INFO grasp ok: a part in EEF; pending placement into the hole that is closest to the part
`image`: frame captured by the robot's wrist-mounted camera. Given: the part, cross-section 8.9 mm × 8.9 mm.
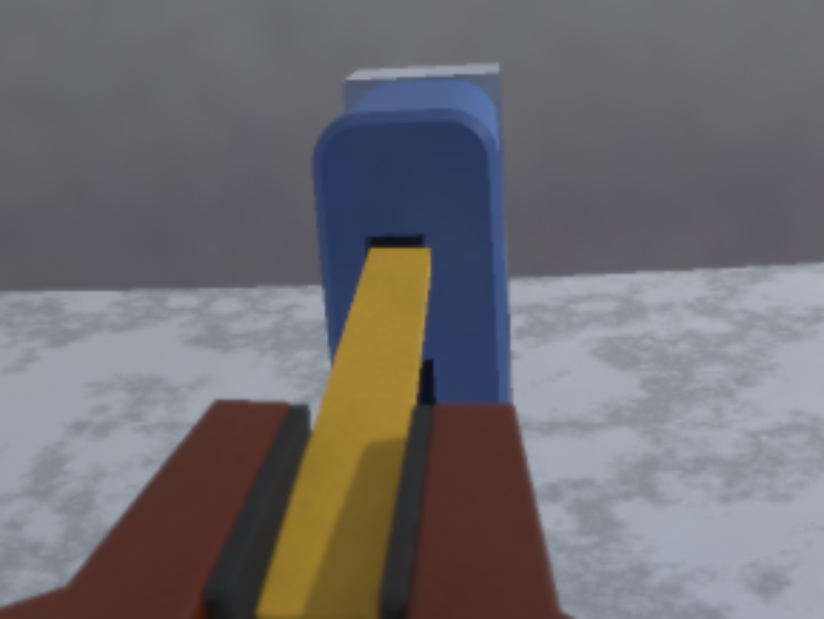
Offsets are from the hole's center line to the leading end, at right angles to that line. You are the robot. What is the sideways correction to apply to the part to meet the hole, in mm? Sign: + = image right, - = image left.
-1.4 mm

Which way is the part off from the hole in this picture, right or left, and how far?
Right, 1.4 mm

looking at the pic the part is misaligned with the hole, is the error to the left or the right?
to the right

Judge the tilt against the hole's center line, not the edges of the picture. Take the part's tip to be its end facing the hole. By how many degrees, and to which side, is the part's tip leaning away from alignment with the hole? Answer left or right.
2 degrees, left
